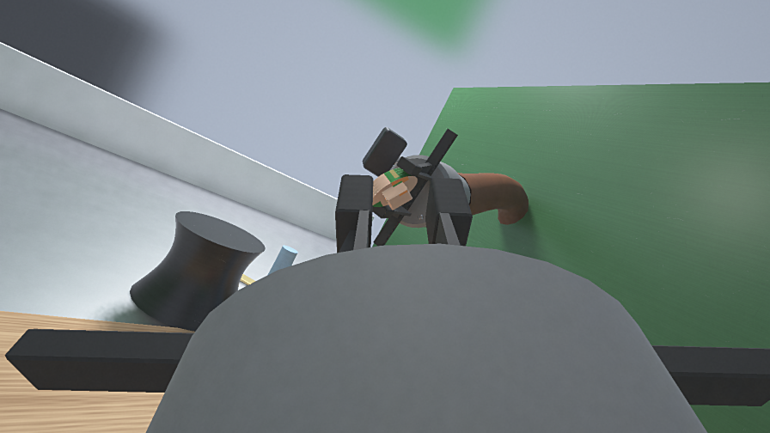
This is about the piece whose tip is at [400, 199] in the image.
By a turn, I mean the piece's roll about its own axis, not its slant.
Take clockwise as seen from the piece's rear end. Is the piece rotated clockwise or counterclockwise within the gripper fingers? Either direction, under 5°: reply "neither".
Counterclockwise
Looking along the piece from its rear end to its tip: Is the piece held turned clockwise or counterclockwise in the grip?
Counterclockwise
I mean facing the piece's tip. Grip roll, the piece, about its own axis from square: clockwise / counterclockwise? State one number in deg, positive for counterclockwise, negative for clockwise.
-30
